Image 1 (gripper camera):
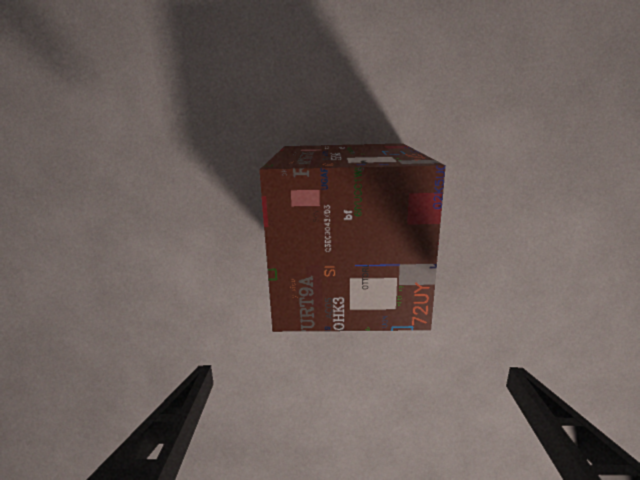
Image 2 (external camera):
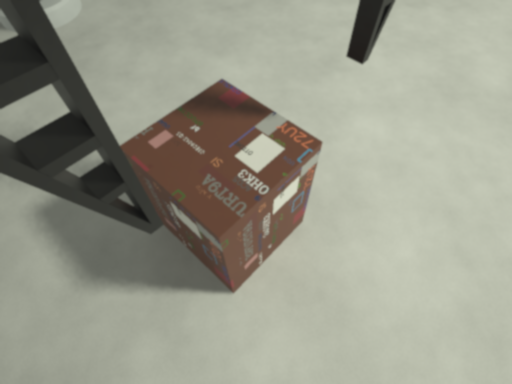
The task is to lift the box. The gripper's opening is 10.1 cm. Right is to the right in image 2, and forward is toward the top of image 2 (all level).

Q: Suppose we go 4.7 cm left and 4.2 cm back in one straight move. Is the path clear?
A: Yes
